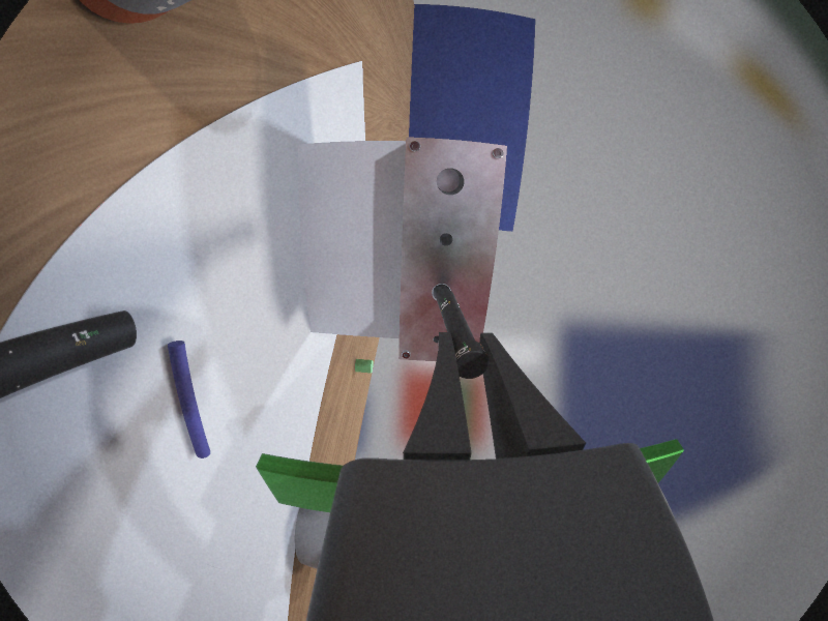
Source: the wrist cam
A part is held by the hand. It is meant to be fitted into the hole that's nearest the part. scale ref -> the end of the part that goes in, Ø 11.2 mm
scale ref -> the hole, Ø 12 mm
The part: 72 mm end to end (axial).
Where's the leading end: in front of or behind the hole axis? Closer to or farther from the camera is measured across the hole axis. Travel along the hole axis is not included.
In front
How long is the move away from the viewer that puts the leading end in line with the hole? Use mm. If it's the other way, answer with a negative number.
3
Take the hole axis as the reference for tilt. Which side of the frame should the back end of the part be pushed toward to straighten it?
Left
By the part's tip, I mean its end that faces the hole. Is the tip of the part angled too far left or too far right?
Too far left
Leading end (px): (444, 296)
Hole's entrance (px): (441, 292)
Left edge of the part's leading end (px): (436, 297)
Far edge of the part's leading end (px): (445, 304)
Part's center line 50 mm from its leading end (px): (461, 338)
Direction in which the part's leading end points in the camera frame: [-0.08, -0.45, 0.89]
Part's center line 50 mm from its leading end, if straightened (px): (449, 338)
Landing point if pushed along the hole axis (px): (443, 288)
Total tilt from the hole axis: 7°
